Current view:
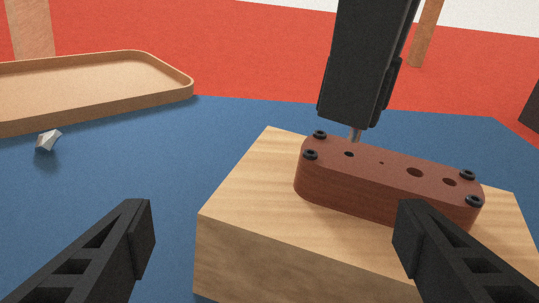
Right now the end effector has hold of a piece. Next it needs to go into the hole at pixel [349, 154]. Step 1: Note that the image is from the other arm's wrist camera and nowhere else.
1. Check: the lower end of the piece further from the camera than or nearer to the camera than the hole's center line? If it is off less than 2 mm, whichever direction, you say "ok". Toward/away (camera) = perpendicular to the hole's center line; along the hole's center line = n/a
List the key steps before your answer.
Bottom at (353, 139), hole at (349, 154)
Gap along the axis ≈ 24.9 mm
Pushed straight in, it lands at (336, 199)
Its miss has a component of 46.8 px nearer to the camera
Scale that way ≈ 1.28 px/mm
Offset = 46.8 / 1.28 = 36.6 mm
Final answer: Nearer
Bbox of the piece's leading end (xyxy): [347, 136, 359, 143]
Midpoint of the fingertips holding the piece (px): (354, 107)
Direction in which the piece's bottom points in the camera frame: [-0.07, 0.77, 0.63]
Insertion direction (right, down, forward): [-0.14, 0.85, 0.50]
